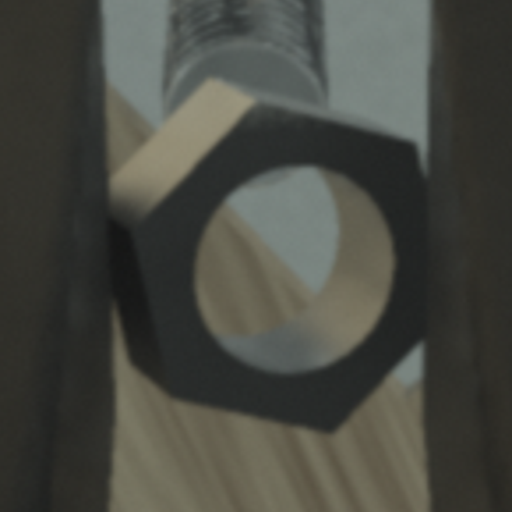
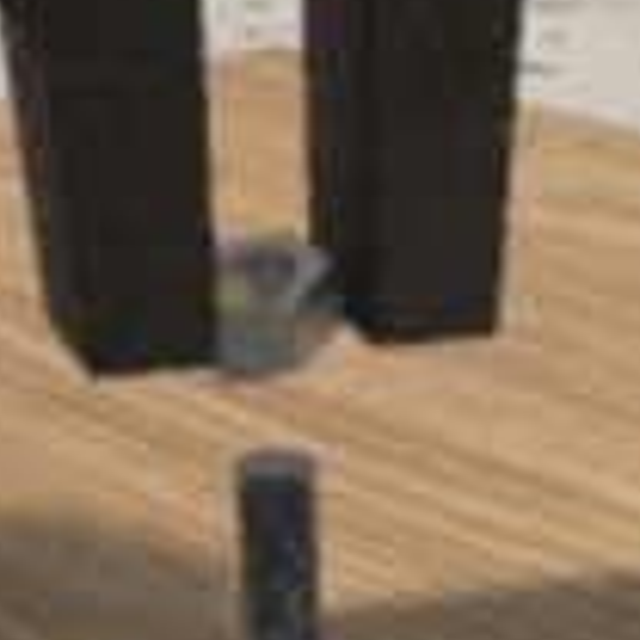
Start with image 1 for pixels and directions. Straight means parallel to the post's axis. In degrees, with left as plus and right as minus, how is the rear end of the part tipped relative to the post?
-18.2°
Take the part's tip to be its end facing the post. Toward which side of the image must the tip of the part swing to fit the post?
Right
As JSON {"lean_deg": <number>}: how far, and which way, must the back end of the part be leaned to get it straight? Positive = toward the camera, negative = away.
{"lean_deg": -17.1}
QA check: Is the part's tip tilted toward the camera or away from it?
The tip is tilted 17.1° away from the camera.
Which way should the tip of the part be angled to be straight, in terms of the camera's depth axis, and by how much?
Toward the camera, 17.1°
